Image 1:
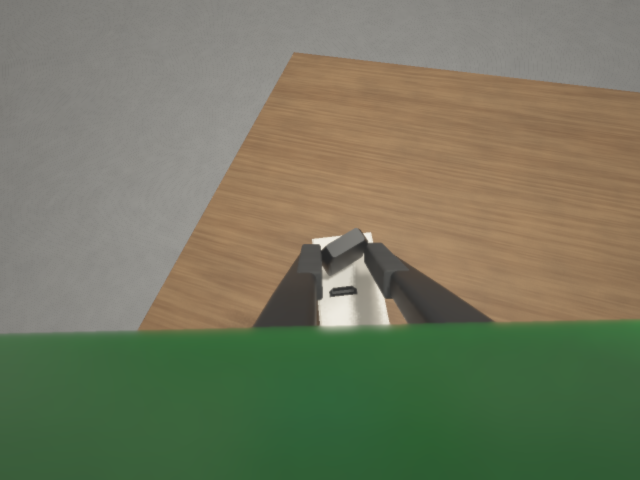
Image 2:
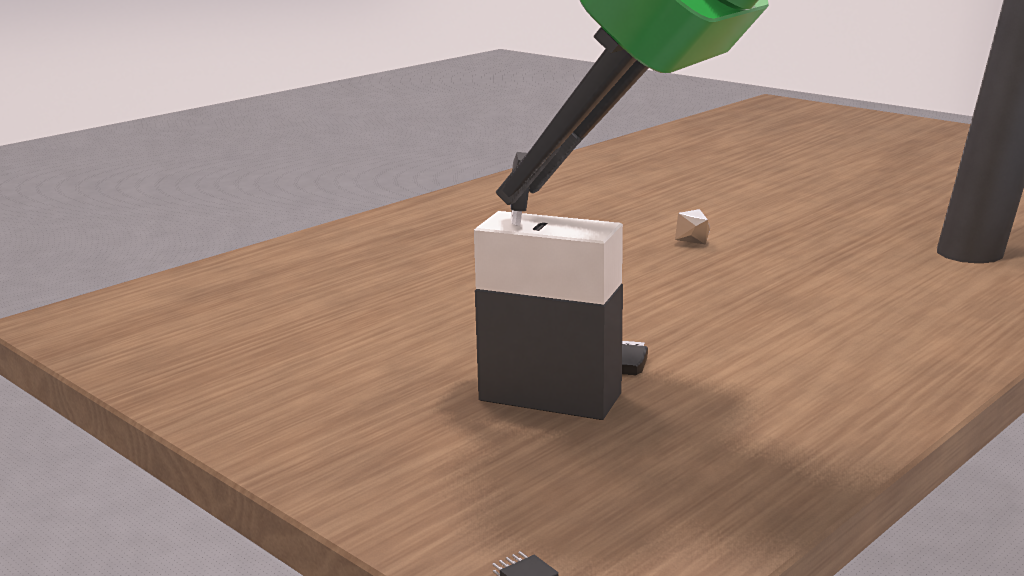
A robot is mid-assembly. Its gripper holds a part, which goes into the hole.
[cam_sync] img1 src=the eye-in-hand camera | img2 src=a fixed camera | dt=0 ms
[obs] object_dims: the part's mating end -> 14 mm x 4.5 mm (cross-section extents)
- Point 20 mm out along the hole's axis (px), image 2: (539, 190)
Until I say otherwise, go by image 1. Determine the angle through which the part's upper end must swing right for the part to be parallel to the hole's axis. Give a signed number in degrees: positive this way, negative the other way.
-3
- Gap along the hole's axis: 1 mm
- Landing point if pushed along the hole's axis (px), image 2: (515, 223)
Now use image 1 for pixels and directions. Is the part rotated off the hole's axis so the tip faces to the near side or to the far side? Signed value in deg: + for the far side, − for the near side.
8
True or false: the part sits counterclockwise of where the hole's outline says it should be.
True.
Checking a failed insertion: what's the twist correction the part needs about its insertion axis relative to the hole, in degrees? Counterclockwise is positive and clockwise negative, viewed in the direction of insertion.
-25°
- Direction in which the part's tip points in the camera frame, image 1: [0.02, 0.33, 0.94]
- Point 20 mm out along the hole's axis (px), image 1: (343, 278)
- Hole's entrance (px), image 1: (343, 291)
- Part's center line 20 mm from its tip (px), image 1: (343, 253)
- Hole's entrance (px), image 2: (539, 226)
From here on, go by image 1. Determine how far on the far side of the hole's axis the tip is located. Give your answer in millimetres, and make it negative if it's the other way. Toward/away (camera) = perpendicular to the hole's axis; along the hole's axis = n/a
14
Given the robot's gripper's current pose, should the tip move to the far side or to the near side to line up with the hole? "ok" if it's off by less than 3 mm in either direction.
Near side
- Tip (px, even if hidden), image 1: (341, 264)
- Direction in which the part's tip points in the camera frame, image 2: [-0.12, 0.92, 0.38]
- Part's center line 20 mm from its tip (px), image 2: (519, 185)
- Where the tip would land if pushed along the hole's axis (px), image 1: (341, 265)
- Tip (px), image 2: (515, 221)
